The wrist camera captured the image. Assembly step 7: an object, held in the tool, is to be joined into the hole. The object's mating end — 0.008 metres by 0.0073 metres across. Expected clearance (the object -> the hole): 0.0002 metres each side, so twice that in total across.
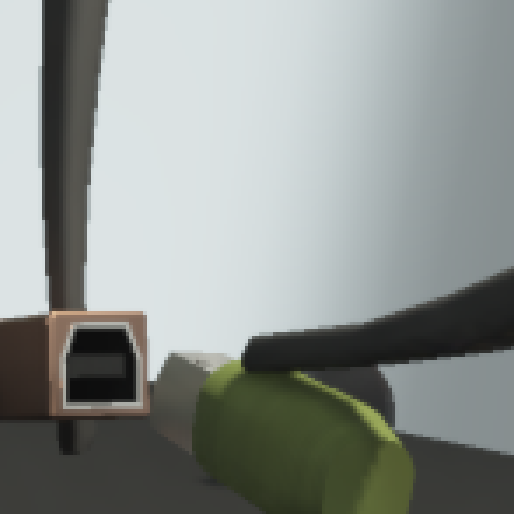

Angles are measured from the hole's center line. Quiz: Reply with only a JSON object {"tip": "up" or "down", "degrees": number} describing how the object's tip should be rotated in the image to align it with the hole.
{"tip": "down", "degrees": 14}

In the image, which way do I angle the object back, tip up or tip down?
Tip down

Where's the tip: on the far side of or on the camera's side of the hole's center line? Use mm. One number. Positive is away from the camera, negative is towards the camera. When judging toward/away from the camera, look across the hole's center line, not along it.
2.6

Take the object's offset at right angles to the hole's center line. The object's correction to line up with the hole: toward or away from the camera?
Toward

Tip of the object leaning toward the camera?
No

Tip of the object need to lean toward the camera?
Yes

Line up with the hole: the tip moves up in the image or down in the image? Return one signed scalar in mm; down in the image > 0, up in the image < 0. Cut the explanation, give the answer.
-2.9

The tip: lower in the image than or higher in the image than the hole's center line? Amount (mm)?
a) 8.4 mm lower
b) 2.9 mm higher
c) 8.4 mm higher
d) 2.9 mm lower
d

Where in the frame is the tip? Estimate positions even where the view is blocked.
(191, 389)

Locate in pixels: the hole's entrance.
(101, 365)

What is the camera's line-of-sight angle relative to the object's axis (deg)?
26°

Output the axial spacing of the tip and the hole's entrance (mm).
12.1 mm

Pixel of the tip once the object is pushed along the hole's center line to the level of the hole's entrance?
(125, 392)
